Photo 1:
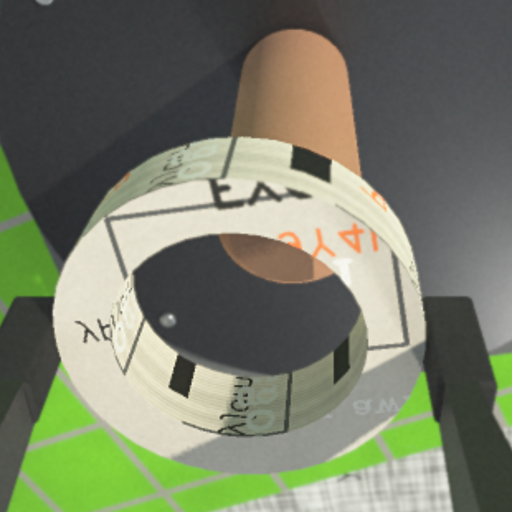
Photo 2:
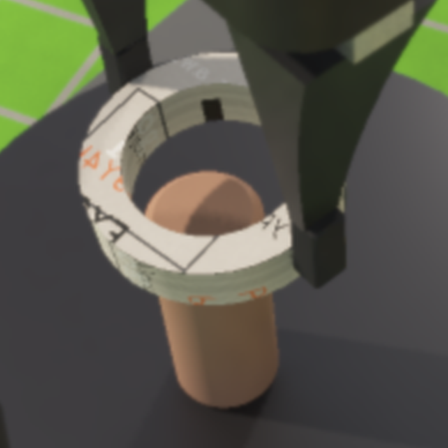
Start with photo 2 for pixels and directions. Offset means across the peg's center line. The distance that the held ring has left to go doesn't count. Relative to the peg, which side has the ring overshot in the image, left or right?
Right
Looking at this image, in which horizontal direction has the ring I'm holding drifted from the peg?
To the right.
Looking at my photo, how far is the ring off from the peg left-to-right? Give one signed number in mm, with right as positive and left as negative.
+4 mm
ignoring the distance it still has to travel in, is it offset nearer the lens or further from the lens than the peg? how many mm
nearer the lens, 5 mm
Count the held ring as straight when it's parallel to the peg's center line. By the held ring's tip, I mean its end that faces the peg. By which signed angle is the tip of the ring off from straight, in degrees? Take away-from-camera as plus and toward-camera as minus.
+4°
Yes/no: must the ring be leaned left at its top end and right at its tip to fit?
no
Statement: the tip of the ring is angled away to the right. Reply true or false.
true
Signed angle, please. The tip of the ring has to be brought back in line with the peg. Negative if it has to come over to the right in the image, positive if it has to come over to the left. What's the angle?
2°
